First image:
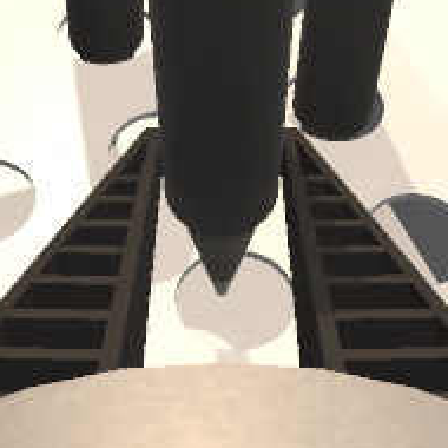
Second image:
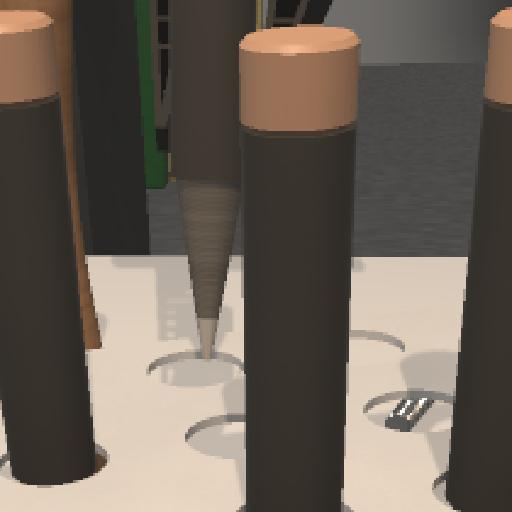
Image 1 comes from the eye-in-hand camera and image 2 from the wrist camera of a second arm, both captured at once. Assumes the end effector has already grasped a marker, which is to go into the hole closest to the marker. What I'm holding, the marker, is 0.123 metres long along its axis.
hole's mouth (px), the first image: (235, 298)
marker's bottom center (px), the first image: (221, 292)
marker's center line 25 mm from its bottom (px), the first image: (221, 231)
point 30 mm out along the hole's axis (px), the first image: (243, 203)
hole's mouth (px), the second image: (195, 368)
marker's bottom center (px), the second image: (206, 360)
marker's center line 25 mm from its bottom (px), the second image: (209, 249)
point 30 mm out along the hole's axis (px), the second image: (190, 239)
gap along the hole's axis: 2 mm
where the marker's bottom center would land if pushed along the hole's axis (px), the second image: (207, 368)
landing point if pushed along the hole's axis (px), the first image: (221, 297)
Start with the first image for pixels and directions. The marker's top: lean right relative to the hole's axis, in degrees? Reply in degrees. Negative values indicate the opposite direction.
-1
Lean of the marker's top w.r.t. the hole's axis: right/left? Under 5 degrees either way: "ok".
ok
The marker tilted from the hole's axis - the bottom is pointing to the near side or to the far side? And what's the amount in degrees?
far side, 9 degrees
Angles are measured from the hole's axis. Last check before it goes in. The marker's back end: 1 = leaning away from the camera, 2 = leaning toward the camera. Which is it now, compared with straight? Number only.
2
